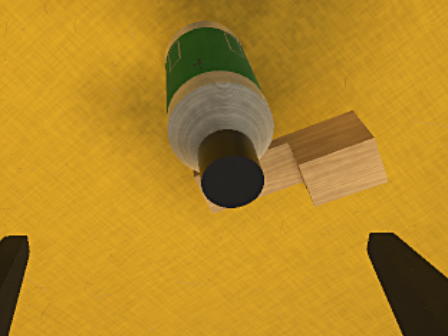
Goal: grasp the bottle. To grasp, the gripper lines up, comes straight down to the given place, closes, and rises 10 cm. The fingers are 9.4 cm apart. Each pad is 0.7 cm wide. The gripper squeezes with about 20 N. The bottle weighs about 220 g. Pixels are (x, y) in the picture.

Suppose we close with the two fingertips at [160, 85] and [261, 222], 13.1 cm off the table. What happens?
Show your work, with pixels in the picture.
Way in: clear.
The fingers overlap it by 2.4 cm from their tips.
Width at the pads: 2.7 cm
Once gripped, the pads press on it head-on.
Weight: about 220 g
Center of mass: [212, 95], 0.6 cm horizontally from the middle of where it's gripped
The pads can hold that.
Answer: It's held firmly, and lifts cleanly.
